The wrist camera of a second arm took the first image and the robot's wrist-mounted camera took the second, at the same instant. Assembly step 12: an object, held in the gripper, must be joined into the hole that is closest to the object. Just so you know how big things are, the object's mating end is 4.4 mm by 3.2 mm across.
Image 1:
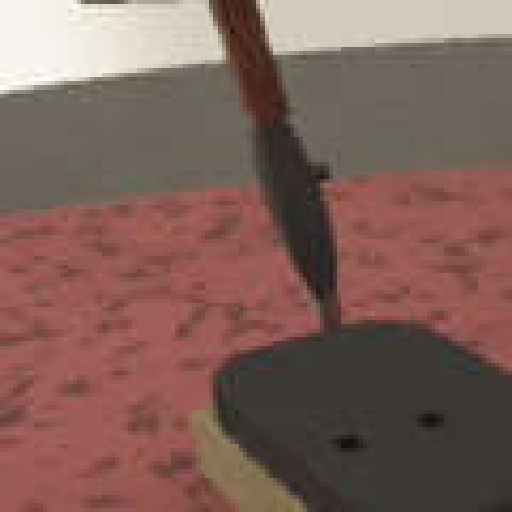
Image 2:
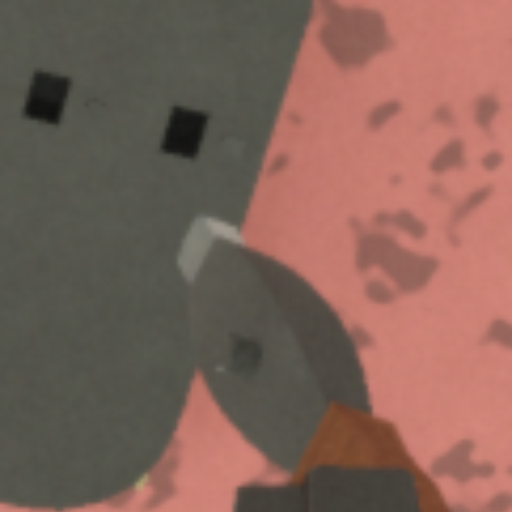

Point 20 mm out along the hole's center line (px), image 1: (335, 310)
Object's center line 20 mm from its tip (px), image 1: (292, 193)

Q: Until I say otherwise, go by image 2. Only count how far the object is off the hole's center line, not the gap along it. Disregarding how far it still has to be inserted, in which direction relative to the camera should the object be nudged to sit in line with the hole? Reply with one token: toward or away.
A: toward

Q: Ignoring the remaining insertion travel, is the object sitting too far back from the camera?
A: Yes.
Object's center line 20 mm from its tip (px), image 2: (279, 362)
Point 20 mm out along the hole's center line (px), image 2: (202, 233)

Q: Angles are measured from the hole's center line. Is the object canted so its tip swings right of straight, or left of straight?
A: Left
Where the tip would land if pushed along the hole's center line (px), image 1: (344, 441)
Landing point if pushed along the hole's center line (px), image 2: (183, 145)
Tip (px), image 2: (199, 233)
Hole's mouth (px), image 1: (349, 444)
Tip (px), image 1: (331, 325)
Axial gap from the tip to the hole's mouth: 17.6 mm
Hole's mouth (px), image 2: (184, 132)

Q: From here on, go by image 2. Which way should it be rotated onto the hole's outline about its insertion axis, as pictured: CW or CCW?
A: CCW

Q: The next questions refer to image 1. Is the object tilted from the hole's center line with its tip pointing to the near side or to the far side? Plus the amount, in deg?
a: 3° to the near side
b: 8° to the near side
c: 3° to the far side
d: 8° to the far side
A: d

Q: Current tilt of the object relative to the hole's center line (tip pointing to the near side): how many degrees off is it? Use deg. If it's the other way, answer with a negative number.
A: -8
